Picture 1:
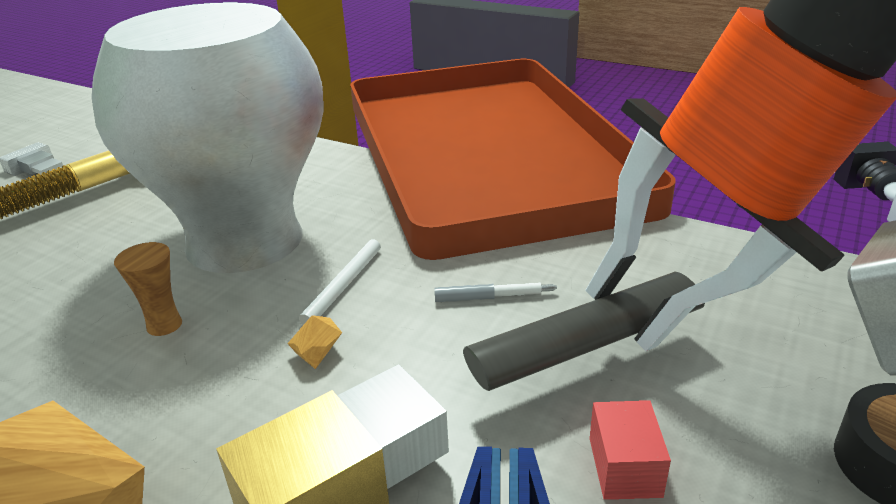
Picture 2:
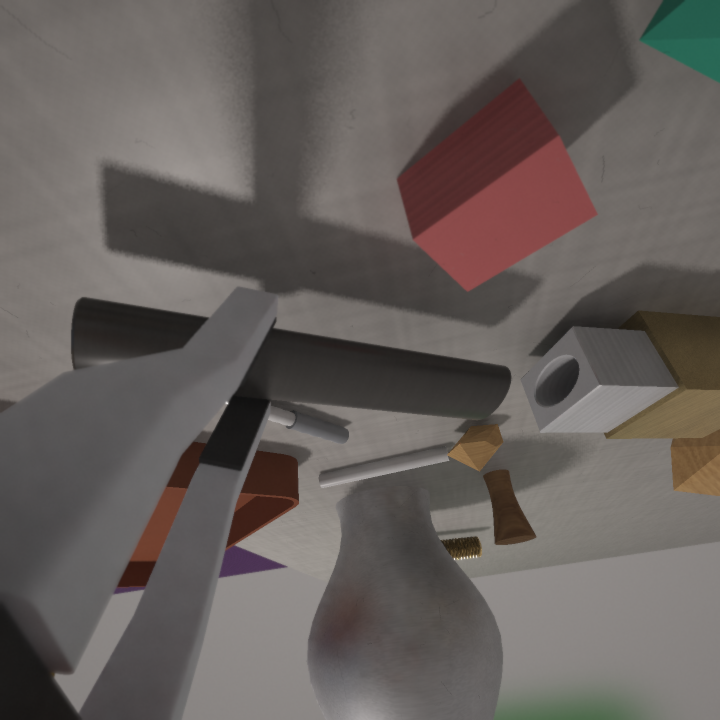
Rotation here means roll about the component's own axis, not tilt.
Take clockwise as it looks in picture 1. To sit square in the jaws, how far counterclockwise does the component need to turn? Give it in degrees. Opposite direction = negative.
-11
